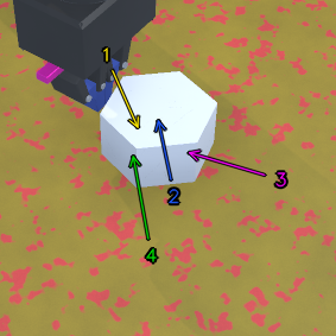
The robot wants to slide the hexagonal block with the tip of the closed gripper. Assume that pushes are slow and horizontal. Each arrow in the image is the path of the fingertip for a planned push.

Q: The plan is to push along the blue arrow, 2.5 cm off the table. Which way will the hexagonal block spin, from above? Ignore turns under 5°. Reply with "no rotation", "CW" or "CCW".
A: no rotation

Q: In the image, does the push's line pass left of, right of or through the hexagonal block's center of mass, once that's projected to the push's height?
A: Through it

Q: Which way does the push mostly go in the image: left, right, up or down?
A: up

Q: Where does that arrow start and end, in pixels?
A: From [171, 179] to [158, 121]
